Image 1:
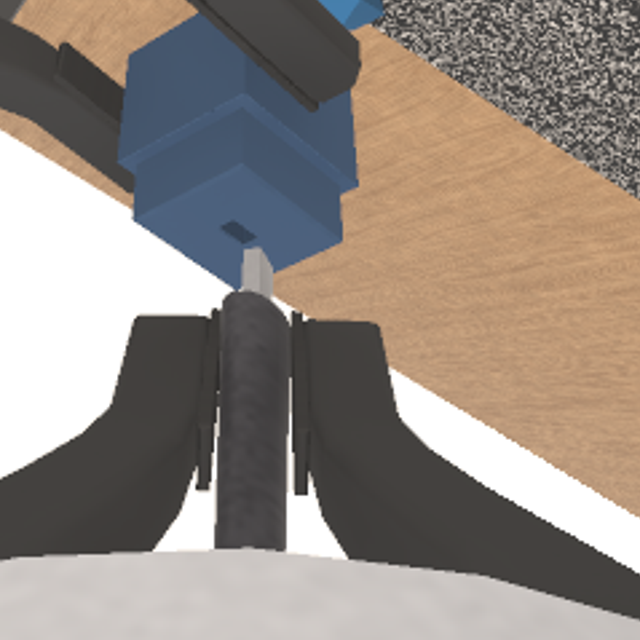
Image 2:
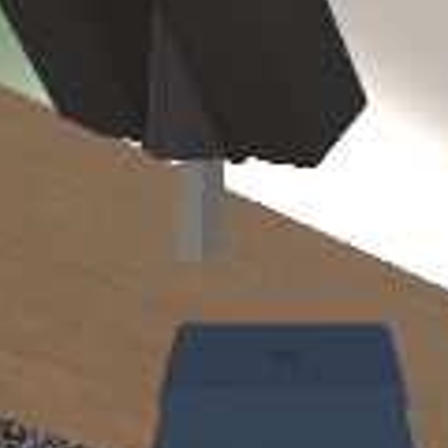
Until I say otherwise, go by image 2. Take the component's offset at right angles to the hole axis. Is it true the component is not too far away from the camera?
Yes

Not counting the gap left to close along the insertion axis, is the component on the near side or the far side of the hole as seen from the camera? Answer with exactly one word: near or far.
near

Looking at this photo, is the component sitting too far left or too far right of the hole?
It's sitting too far left.

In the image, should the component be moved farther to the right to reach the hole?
Yes

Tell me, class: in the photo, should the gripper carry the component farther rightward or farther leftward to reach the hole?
It should carry it farther rightward.
